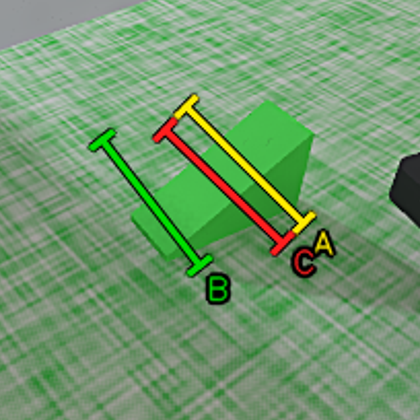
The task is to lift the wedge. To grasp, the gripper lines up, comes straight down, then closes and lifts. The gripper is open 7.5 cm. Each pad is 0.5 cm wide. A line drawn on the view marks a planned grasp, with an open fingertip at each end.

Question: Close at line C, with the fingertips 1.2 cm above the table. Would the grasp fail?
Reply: No.
